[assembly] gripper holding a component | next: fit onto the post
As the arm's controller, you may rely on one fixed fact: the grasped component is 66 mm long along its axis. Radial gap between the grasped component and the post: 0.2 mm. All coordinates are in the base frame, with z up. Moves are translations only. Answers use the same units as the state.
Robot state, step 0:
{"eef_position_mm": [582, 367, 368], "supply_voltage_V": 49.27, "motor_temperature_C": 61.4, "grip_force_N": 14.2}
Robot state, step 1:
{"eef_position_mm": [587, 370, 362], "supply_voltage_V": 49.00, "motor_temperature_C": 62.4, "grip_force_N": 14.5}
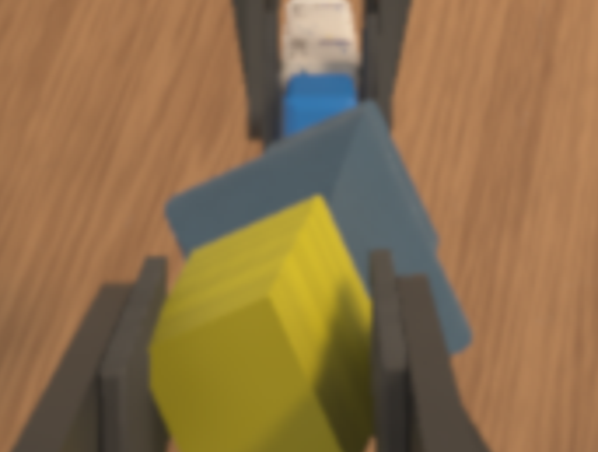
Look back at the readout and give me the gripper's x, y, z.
[587, 370, 362]
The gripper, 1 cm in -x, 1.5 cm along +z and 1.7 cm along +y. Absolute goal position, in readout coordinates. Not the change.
[577, 387, 377]
